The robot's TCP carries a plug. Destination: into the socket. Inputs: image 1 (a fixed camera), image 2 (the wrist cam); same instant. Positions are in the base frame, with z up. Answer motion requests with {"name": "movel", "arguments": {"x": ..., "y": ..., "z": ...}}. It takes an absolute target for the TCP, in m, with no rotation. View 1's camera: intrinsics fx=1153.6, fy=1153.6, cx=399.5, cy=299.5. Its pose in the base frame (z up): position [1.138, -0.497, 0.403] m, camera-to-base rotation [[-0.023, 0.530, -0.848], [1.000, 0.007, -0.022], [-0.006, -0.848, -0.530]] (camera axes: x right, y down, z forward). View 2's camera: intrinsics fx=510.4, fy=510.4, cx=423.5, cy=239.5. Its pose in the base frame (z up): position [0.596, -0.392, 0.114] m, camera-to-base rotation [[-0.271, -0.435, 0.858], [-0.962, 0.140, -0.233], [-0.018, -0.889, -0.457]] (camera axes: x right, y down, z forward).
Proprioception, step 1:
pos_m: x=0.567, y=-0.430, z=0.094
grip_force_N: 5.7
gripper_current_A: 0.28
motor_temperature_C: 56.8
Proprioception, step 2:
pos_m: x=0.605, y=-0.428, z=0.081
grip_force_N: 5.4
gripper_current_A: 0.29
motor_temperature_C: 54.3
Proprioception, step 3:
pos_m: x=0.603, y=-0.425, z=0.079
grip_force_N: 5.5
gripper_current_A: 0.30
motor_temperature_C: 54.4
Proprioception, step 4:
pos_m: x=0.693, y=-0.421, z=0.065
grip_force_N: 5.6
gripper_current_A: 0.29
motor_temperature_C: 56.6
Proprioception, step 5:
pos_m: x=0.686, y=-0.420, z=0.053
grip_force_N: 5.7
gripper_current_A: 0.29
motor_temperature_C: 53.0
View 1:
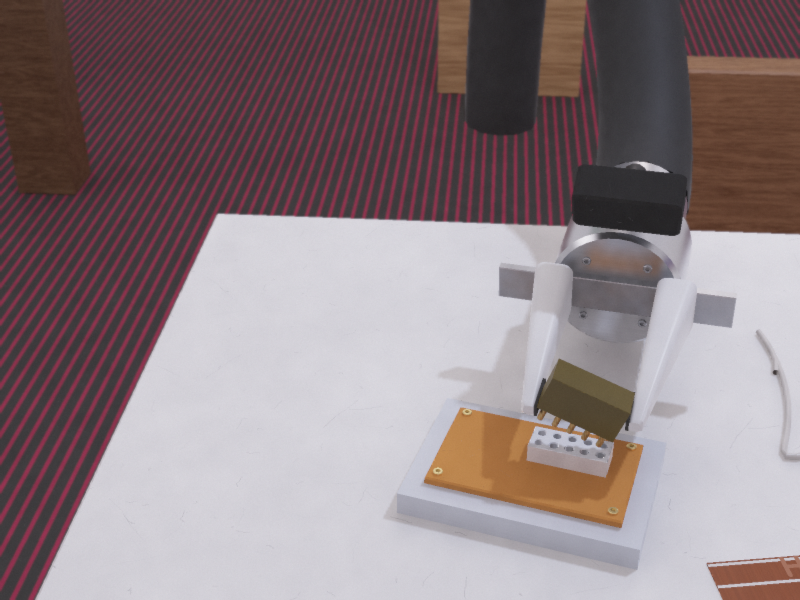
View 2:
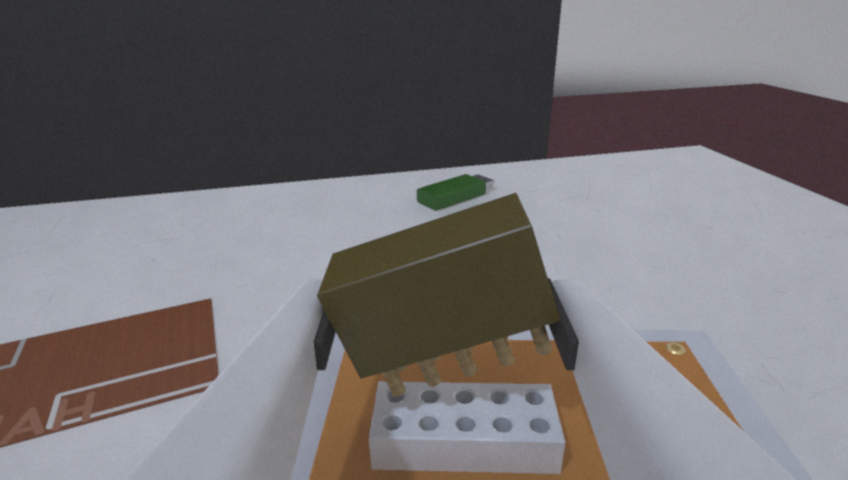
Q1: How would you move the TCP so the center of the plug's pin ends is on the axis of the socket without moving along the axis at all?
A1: {"name": "movel", "arguments": {"x": 0.684, "y": -0.419, "z": 0.053}}

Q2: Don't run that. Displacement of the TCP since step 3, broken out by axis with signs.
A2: x=0.083, y=0.005, z=-0.026
